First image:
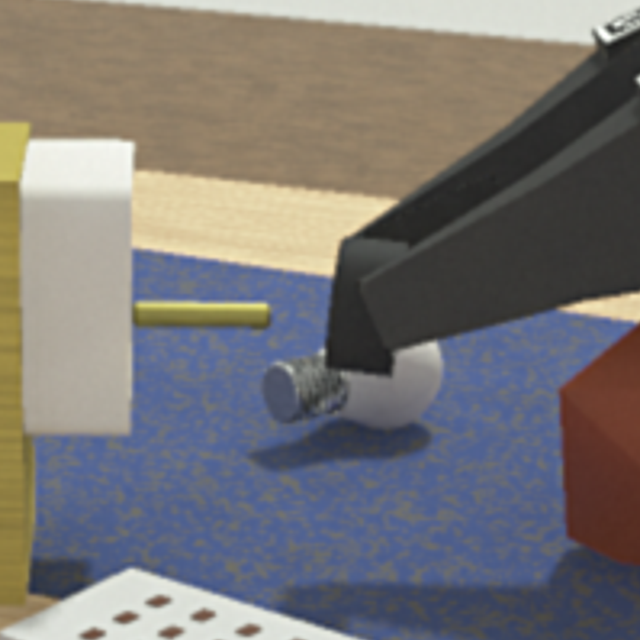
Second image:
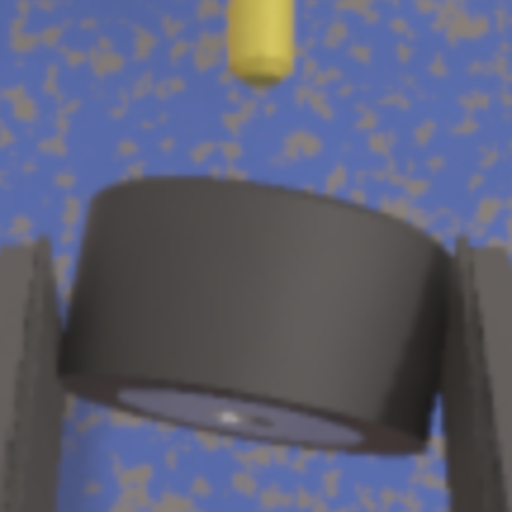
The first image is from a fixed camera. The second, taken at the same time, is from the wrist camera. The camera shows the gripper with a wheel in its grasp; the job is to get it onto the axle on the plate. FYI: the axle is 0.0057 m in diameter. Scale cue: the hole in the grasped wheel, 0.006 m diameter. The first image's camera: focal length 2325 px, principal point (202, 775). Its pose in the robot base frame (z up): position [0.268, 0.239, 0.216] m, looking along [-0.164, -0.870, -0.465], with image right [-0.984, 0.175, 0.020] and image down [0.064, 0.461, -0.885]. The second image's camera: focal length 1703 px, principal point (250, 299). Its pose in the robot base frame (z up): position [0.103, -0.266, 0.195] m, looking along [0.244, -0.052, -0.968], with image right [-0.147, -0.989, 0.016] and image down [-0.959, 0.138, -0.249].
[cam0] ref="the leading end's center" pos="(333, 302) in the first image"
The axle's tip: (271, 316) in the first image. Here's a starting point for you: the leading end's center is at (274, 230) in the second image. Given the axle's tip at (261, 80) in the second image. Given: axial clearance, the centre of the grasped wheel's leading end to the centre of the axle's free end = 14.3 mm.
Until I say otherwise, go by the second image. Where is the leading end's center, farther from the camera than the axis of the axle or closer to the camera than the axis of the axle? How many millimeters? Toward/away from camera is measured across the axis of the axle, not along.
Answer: Closer, 3 mm

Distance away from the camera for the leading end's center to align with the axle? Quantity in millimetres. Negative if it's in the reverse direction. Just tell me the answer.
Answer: 3

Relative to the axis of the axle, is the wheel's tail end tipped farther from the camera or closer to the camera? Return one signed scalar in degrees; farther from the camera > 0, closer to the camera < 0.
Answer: 3

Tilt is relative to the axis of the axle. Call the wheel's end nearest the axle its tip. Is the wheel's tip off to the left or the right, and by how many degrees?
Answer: The right, 10°

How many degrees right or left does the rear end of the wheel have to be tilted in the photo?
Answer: 10° right.

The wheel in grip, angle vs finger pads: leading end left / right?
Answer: Right
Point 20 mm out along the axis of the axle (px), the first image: (357, 317)
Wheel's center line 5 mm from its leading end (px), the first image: (354, 305)
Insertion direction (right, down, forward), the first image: [-1.00, -0.01, -0.03]
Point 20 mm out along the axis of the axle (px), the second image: (260, 307)
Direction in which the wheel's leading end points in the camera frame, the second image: [0.18, -0.97, 0.19]
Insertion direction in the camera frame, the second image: [0.01, -0.97, 0.25]
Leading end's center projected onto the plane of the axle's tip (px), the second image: (274, 66)
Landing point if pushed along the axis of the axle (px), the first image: (271, 302)

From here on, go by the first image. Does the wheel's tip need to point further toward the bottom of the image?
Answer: Yes

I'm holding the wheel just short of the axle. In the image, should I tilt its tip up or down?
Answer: Down
